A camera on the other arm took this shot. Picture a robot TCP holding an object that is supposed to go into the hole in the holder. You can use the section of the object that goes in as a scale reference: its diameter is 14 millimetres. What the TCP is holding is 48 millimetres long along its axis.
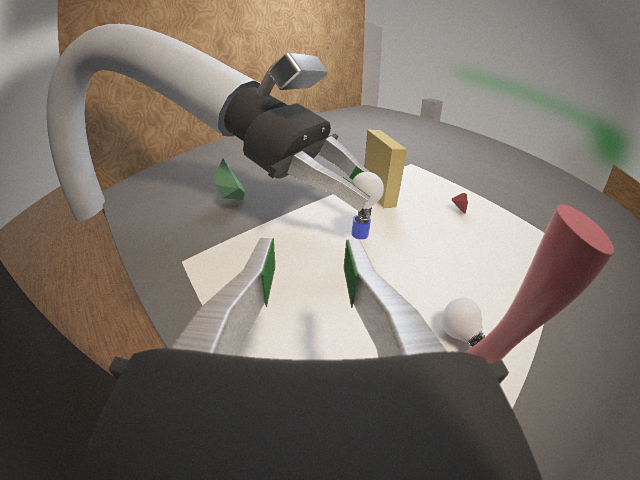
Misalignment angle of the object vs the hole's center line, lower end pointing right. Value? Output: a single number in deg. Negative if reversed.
1
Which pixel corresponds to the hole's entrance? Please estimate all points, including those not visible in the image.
(362, 219)
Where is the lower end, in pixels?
(364, 216)
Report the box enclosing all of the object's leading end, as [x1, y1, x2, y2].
[357, 212, 370, 220]
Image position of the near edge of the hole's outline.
(361, 223)
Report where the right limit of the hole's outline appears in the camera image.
(369, 220)
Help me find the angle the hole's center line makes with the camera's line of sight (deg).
56
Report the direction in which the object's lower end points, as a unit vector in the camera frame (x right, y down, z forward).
[0.01, 0.75, 0.66]
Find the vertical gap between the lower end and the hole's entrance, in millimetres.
3.3
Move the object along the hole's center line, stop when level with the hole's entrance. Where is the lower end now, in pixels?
(363, 218)
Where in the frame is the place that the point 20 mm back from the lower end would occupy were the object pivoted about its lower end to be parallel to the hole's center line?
(366, 199)
